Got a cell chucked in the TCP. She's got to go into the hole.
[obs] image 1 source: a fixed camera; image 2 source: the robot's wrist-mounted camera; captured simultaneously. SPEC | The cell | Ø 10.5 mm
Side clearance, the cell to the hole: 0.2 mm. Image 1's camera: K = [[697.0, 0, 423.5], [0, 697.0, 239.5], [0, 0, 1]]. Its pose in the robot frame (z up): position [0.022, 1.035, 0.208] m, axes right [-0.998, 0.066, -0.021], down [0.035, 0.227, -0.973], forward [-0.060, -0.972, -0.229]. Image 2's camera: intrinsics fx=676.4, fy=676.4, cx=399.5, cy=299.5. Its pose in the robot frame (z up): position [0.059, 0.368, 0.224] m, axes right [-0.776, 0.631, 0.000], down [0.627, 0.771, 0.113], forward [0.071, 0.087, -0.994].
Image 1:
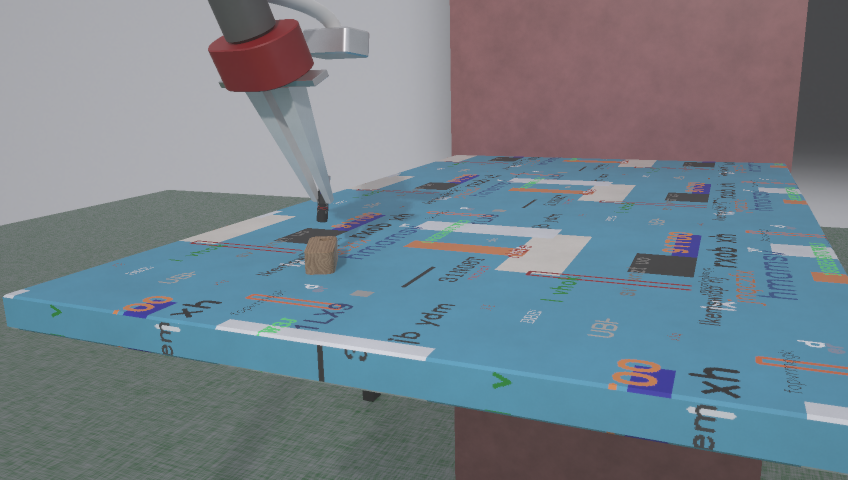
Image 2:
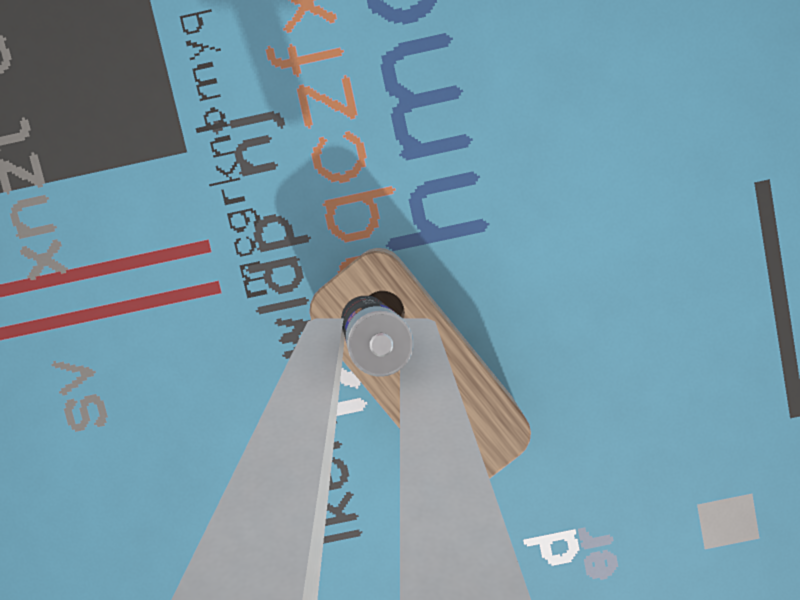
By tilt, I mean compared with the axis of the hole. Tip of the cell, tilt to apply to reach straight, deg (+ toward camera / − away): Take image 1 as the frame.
2°
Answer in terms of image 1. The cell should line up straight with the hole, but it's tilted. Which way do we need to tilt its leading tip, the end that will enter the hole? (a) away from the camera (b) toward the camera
b
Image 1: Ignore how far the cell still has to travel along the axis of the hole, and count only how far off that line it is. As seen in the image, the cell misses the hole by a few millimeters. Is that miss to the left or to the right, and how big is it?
To the left, 1.9 mm
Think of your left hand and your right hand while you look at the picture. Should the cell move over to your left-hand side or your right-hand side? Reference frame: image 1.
It should move over to the right-hand side.
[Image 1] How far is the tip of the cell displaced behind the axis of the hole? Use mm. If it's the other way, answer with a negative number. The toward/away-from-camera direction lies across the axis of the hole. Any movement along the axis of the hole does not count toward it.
3.1
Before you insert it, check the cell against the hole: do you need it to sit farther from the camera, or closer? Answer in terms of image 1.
Closer
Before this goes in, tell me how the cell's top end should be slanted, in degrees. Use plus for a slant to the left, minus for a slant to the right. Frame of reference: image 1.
+7°
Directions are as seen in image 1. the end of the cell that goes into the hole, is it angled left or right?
left
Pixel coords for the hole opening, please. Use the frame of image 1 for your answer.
(325, 239)
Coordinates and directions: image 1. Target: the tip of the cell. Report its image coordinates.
(322, 221)
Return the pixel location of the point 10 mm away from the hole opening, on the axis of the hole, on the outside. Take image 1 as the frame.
(324, 229)
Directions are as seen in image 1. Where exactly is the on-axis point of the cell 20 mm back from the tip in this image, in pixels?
(323, 200)
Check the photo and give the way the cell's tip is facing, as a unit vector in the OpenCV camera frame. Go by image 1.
[-0.10, 0.96, 0.25]
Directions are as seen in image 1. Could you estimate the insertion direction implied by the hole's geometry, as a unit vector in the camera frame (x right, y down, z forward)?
[0.02, 0.97, 0.23]
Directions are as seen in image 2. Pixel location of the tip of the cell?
(364, 318)
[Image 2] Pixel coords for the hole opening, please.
(382, 312)
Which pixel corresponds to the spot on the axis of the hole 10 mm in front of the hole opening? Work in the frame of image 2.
(381, 318)
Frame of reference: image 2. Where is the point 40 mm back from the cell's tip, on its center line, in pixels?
(378, 340)
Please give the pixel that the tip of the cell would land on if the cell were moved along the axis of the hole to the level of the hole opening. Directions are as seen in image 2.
(368, 309)
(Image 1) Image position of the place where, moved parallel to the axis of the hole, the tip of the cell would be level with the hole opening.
(322, 238)
